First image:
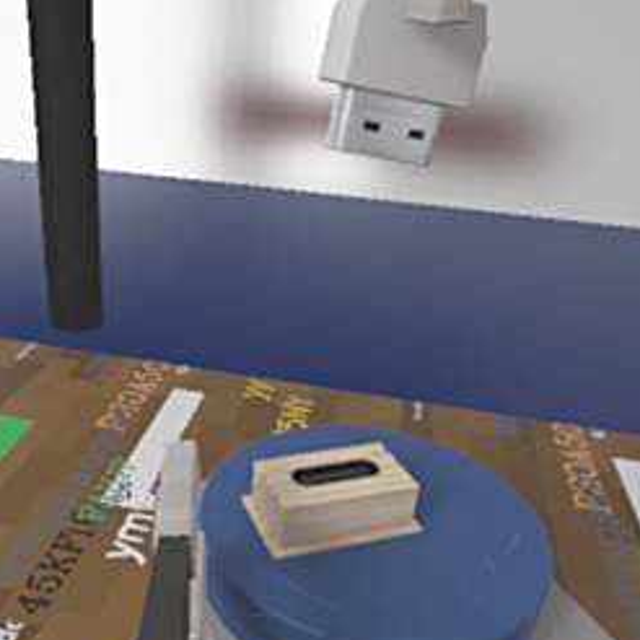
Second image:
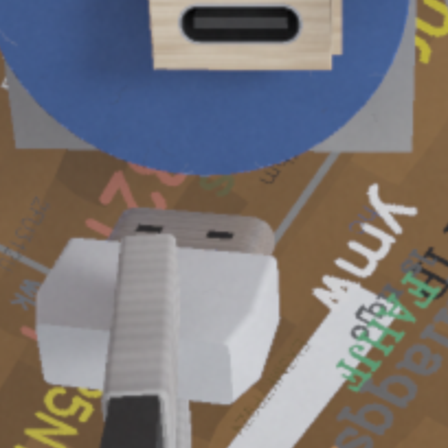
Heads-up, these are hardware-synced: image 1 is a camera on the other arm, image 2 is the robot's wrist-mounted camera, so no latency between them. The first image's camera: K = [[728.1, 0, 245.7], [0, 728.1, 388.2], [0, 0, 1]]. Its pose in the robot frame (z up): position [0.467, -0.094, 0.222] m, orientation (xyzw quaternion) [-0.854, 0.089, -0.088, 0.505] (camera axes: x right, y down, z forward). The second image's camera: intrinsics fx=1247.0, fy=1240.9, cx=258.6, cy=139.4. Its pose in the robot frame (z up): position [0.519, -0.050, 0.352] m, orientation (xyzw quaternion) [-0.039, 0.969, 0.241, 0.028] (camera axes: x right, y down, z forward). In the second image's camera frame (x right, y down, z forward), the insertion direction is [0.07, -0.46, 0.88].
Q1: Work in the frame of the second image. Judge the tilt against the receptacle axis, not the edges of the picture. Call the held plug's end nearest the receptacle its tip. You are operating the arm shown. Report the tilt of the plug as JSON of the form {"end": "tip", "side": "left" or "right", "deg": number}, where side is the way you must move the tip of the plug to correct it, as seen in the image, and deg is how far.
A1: {"end": "tip", "side": "left", "deg": 7.7}
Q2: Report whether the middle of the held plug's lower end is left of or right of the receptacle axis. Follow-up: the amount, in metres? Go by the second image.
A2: 0.0005 m right
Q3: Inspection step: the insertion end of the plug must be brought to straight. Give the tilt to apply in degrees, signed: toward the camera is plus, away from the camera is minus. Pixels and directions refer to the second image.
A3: -4.1°
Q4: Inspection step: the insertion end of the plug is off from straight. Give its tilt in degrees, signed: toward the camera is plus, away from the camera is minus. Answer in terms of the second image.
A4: 4.1°
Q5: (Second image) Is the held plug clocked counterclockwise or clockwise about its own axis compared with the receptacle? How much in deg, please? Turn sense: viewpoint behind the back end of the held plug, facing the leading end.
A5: 0.6° counterclockwise
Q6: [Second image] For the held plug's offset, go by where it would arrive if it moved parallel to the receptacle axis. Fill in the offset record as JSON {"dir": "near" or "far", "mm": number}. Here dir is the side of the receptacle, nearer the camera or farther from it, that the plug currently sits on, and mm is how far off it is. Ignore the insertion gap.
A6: {"dir": "far", "mm": 0.8}
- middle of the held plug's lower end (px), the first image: (377, 156)
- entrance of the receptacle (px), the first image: (335, 472)
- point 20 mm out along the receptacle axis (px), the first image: (345, 406)
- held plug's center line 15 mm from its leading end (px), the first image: (396, 79)
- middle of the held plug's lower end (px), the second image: (196, 232)
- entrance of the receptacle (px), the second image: (240, 24)
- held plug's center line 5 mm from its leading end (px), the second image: (187, 250)
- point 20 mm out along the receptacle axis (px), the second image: (231, 63)
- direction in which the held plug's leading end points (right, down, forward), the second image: [0.22, -0.49, 0.84]
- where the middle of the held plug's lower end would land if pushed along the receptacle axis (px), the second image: (241, 28)
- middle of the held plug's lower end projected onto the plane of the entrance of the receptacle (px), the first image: (333, 470)
